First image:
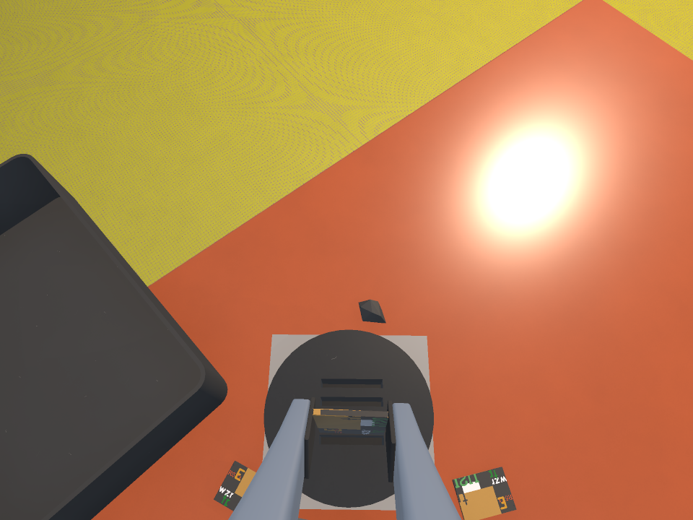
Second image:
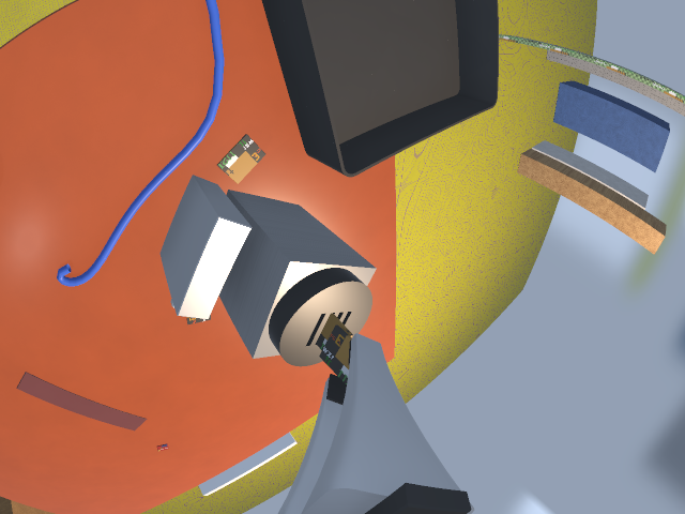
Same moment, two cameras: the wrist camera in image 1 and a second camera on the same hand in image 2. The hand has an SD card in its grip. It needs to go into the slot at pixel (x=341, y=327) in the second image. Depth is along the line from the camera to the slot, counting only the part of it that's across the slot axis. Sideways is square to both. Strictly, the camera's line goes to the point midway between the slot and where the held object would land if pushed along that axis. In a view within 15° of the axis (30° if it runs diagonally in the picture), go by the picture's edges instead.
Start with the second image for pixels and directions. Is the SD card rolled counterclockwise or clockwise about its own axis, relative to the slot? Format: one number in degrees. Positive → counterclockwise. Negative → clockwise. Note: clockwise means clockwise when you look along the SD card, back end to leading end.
-2

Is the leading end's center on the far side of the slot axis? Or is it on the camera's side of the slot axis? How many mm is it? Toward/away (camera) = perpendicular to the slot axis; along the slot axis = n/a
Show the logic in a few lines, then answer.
Leading end at [328, 340], slot at [341, 327]
Gap along the axis ≈ 9.8 mm
Pushed straight in, it lands at [318, 330]
Its miss has a component of 12.8 px towards the camera
Scale that way ≈ 0.84 px/mm
Offset = 12.8 / 0.84 = 15.2 mm
Final answer: Camera's side, 15.2 mm
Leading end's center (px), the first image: [351, 430]
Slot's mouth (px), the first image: [351, 383]
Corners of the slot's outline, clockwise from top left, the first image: [321, 378], [382, 379], [382, 388], [320, 387]
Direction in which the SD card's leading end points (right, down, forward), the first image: [0.02, 0.49, 0.87]
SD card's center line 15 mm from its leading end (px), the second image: [345, 358]
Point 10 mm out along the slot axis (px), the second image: [351, 337]
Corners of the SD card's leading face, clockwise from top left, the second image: [335, 325], [337, 324], [321, 355], [318, 356]
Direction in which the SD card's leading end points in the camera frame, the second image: [-0.66, -0.52, 0.54]
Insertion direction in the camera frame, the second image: [-0.60, -0.53, 0.60]
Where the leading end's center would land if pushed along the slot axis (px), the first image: [351, 432]
